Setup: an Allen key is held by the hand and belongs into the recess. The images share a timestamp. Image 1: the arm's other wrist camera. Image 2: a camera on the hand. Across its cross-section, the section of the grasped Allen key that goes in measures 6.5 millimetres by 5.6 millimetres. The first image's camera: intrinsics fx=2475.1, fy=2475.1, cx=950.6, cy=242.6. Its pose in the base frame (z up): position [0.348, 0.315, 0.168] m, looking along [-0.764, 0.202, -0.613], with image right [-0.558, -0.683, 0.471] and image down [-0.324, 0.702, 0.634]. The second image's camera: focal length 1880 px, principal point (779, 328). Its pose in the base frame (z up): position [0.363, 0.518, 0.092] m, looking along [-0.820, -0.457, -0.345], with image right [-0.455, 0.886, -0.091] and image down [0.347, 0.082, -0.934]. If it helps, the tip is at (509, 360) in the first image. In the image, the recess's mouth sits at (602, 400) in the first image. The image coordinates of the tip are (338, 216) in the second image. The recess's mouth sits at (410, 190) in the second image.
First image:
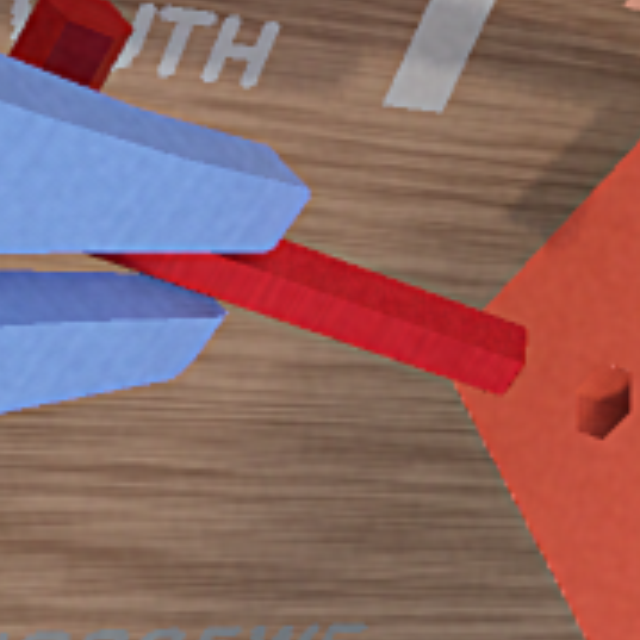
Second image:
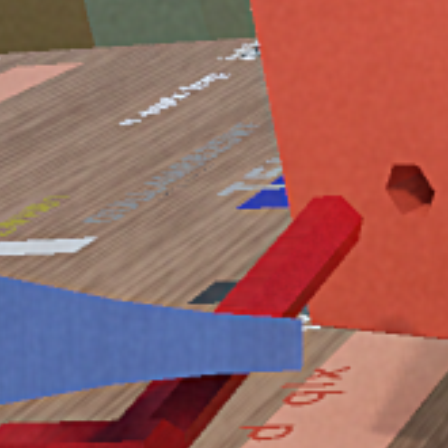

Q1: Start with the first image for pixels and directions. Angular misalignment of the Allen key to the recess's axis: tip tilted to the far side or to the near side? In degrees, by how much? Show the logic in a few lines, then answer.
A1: If it were straight, the Allen key would be seen about 48° from end-on
It's seen about 65° from end-on
Its back end leans 65 - 48 = 17° to the far side, so its tip points to the near side
=> near side, 17°
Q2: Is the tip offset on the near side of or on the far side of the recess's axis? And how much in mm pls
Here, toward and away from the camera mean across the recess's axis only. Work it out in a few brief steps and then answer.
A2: The first image: tip at (509, 360), recess at (602, 400)
The second image: tip at (338, 216), recess at (410, 190)
Let g be the gap along the axis, d the offset away from the first image's camera, and s the offset downward in the first image
s ≈ -0.1 mm
In the first image it looks 7.9 mm out along the axis: 0.72 g + 0.7 d = 7.9
In the second image it looks -0.7 mm across the axis (down is positive): 0.99 d - 0.11 s = -0.7
Solving: g = 11.7 mm, d = -0.7 mm
=> near side, 0.7 mm
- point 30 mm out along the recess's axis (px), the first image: (328, 287)
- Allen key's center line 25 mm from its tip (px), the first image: (212, 255)
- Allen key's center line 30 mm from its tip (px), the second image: (197, 383)
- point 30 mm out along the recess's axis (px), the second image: (221, 278)
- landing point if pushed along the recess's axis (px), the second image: (406, 185)
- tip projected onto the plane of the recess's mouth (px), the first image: (608, 401)
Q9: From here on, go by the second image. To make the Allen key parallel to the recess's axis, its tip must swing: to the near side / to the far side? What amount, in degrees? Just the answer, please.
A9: near side, 5°
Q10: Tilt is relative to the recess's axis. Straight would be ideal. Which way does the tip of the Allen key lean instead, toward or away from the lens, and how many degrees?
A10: Away from the lens, 5°
